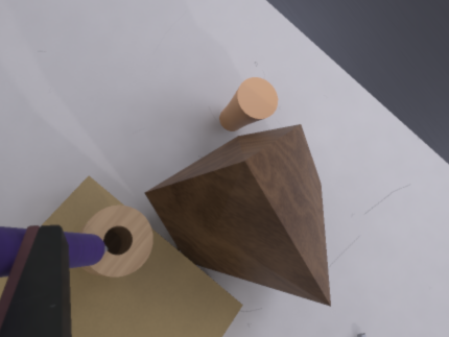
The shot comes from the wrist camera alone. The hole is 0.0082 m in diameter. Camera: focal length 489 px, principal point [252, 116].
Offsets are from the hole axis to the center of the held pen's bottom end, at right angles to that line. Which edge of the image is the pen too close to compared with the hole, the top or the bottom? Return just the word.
bottom

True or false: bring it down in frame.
False

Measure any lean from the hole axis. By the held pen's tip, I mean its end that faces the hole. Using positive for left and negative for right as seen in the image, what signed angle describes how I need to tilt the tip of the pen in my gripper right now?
20°

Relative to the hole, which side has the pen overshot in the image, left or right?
Left

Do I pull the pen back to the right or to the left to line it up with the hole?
right

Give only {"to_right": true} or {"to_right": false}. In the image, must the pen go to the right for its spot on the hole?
{"to_right": true}

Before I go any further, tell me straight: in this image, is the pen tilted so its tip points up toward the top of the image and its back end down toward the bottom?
Yes
